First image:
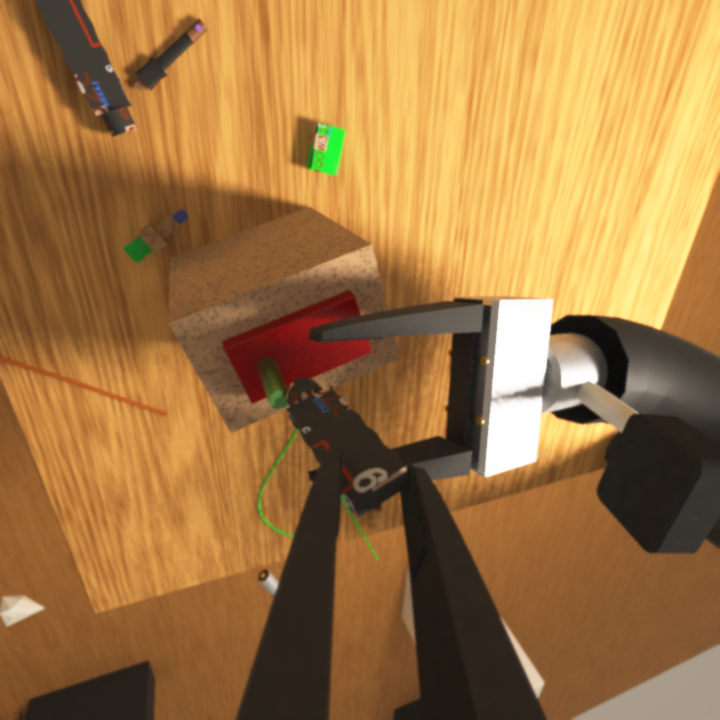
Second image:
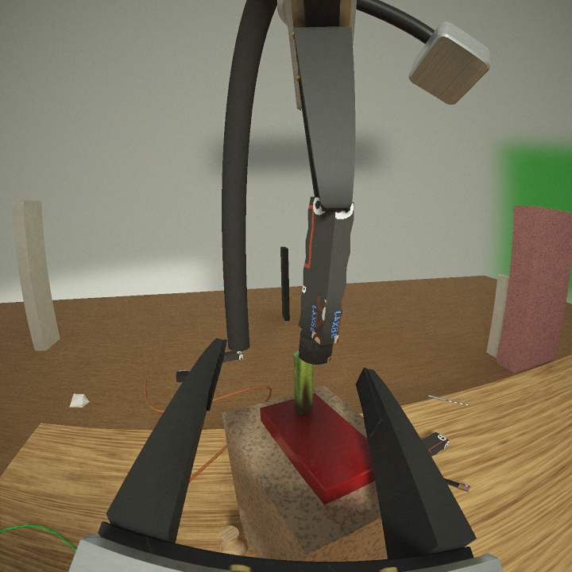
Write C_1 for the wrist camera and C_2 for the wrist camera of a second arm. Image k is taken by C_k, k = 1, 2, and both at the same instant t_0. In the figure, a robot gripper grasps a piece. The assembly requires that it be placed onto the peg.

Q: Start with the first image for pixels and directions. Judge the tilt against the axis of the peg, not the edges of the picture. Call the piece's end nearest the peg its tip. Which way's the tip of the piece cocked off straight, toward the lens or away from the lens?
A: Away
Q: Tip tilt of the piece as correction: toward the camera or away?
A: As correction, the tip should be tilted 3° toward the camera.
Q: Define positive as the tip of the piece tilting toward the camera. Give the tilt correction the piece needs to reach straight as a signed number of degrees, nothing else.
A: 3
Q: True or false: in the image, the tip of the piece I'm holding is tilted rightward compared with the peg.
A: False
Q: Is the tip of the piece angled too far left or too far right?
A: Too far left
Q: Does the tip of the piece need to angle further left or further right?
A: Further right
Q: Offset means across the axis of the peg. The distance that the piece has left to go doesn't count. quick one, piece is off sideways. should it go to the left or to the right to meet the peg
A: to the left
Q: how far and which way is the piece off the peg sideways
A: 10.1 mm right
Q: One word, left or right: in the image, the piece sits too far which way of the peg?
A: right
